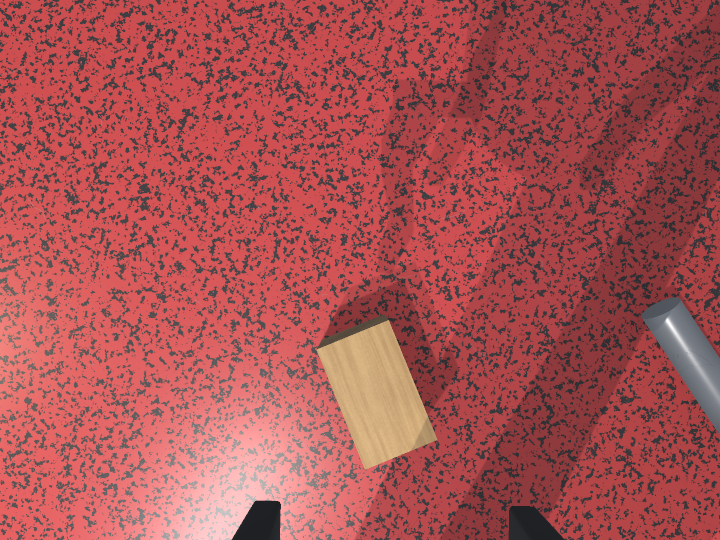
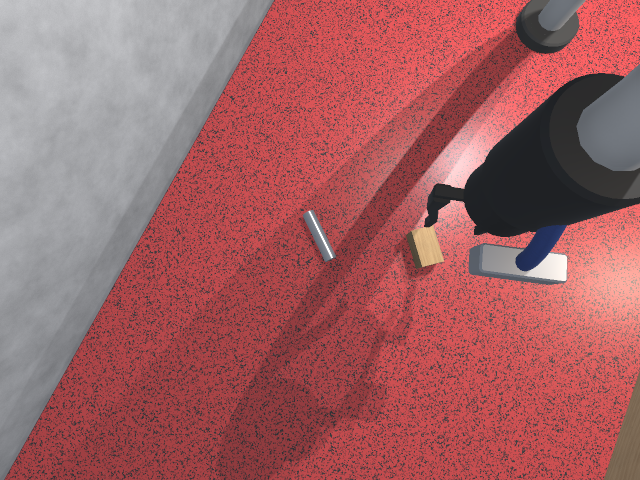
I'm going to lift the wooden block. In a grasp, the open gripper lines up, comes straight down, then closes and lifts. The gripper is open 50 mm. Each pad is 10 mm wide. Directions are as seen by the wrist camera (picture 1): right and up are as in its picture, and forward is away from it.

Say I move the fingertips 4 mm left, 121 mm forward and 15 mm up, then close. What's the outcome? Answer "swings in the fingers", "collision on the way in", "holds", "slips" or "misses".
holds
